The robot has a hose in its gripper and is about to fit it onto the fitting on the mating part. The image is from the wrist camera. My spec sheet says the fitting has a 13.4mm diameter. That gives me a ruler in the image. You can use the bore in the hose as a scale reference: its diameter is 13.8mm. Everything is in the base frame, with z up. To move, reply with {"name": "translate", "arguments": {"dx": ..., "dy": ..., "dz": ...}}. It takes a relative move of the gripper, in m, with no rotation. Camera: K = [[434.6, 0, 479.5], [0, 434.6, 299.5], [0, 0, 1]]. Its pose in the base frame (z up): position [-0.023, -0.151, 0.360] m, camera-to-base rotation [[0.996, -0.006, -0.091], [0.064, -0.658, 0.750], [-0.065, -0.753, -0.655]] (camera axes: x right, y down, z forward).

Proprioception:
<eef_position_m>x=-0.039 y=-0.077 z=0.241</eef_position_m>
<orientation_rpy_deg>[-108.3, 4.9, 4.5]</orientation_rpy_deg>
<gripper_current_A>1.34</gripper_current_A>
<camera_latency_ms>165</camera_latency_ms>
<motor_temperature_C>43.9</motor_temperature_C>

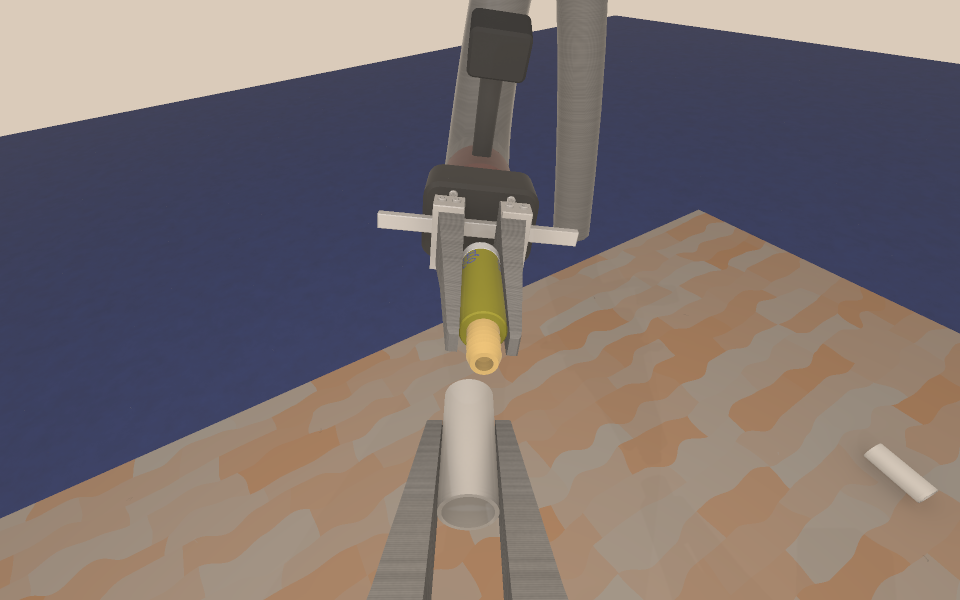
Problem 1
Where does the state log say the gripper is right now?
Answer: x=-0.039 y=-0.077 z=0.241
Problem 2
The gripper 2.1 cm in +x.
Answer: {"name": "translate", "arguments": {"dx": 0.021, "dy": 0.000, "dz": 0.000}}
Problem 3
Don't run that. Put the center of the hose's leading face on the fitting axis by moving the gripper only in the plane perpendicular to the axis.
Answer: {"name": "translate", "arguments": {"dx": 0.006, "dy": 0.001, "dz": 0.001}}
